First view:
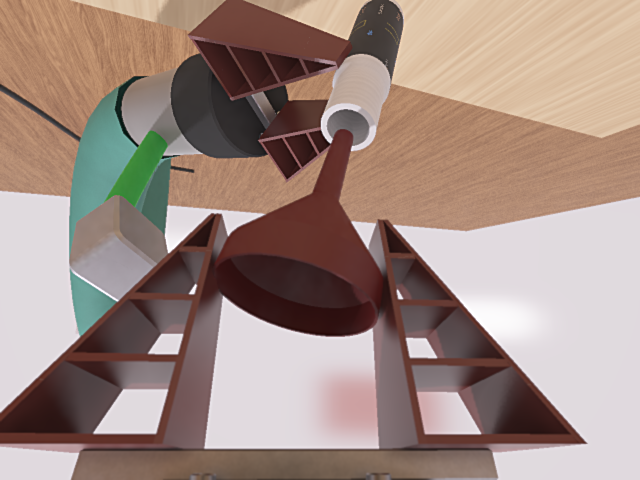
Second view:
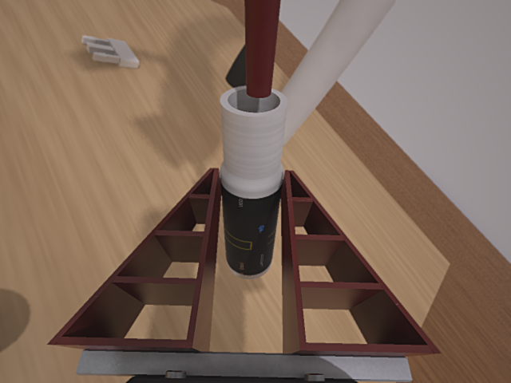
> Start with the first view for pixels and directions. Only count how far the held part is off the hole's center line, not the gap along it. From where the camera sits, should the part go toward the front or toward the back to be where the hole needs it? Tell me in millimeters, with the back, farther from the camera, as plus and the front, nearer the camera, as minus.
-2.1 mm
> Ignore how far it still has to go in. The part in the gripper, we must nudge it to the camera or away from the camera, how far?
To the camera, 2.1 mm.
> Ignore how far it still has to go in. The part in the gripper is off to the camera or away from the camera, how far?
Away from the camera, 2.1 mm.
